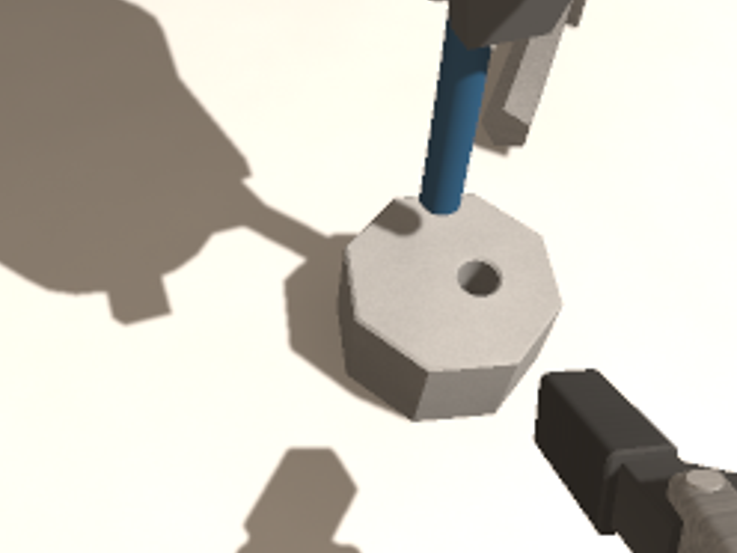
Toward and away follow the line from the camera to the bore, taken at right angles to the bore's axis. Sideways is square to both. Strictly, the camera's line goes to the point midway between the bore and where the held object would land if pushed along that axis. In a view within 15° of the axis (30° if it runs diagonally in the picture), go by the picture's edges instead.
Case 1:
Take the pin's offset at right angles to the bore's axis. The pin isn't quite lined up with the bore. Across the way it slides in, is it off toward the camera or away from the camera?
away
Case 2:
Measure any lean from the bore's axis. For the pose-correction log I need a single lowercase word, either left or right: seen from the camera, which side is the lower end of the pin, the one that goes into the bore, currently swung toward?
right
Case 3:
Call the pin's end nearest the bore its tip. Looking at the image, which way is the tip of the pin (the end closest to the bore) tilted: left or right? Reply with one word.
right
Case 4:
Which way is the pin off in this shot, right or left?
It's off to the left.
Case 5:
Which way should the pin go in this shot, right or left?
It should go right.
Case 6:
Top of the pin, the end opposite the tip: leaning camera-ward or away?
Away
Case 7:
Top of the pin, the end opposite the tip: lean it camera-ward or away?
Camera-ward
